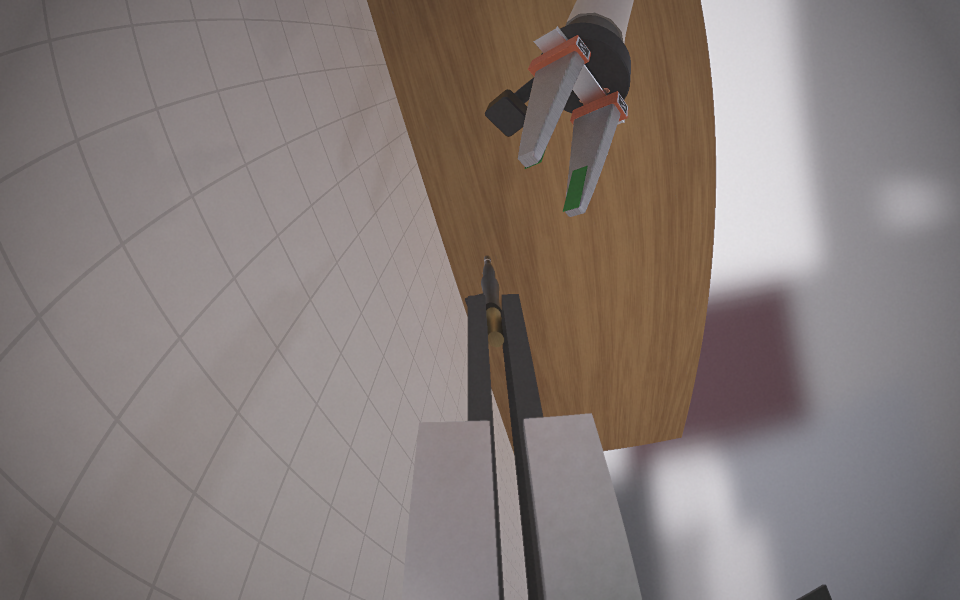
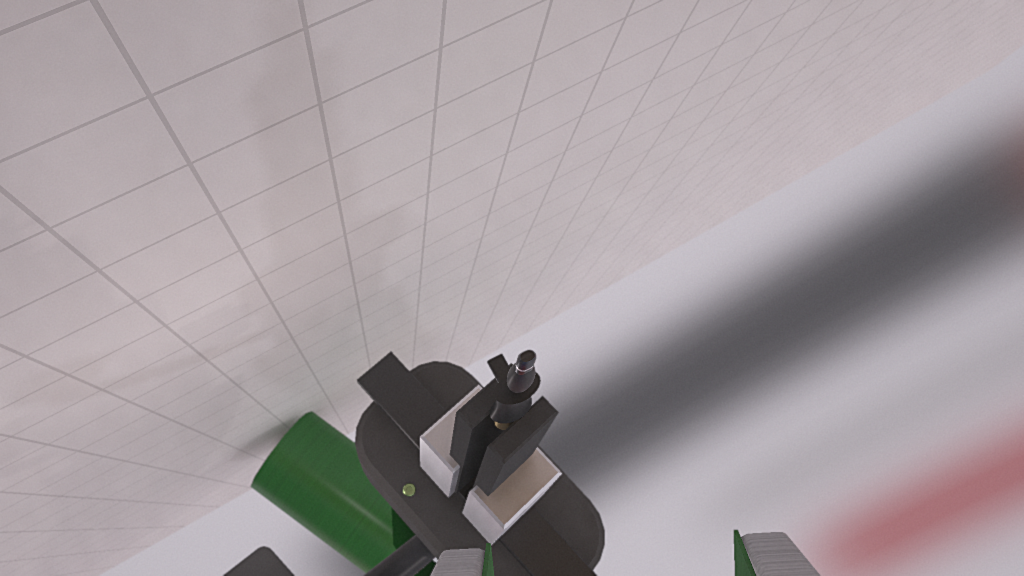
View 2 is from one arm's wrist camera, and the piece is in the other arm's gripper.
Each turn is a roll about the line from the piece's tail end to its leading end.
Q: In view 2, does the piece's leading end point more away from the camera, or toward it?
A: toward
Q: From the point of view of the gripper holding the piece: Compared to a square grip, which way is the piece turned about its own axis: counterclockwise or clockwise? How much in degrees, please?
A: counterclockwise, 15.0 degrees
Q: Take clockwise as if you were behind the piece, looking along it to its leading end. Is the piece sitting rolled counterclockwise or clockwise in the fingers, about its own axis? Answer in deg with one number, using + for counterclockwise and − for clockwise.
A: 15.0
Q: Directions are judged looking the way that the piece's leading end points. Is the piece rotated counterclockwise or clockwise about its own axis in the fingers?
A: counterclockwise
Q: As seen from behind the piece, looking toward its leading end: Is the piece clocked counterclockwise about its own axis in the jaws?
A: yes
